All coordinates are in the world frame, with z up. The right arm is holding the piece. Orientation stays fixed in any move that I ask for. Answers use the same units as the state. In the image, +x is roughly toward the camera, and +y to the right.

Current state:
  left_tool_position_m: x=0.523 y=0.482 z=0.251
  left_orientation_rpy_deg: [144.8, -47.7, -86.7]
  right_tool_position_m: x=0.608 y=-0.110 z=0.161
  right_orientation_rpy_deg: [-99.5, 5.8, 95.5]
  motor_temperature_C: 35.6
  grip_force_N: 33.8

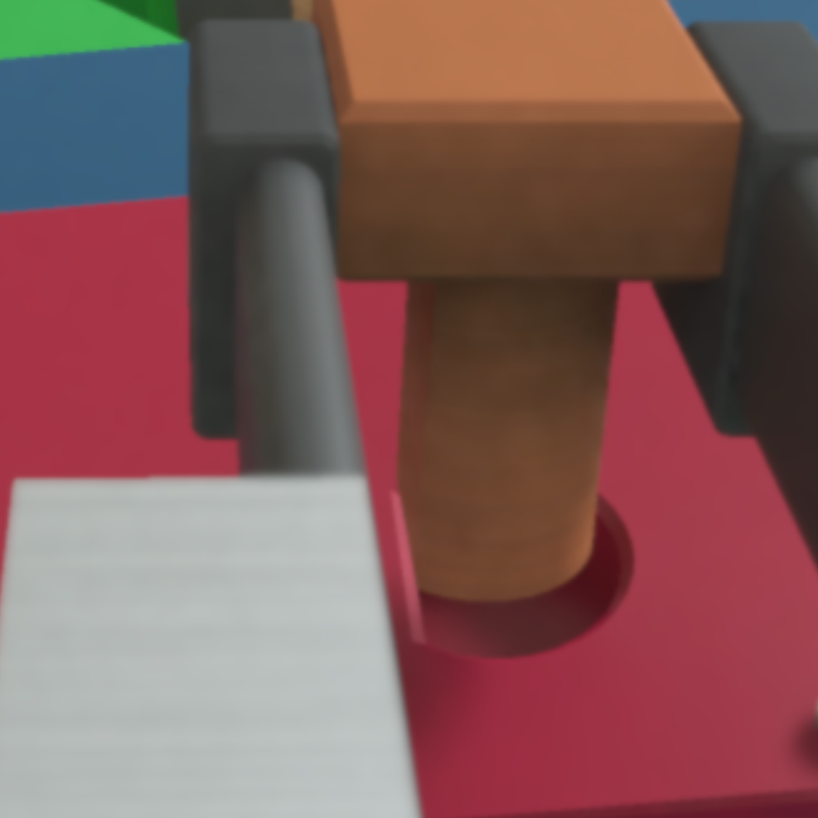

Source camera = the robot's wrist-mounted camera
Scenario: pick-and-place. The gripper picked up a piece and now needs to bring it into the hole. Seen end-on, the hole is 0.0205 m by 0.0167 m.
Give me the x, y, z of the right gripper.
x=0.608 y=-0.110 z=0.161

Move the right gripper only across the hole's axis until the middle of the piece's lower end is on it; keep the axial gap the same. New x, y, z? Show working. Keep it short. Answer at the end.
Now at x=0.608 y=-0.110 z=0.161
Move by x=-0.005 y=0.002 z=0.000
x: 0.608 - 0.005 = 0.603
y: -0.110 + 0.002 = -0.108
z: 0.161 + 0.000 = 0.161
=> x=0.603 y=-0.108 z=0.161
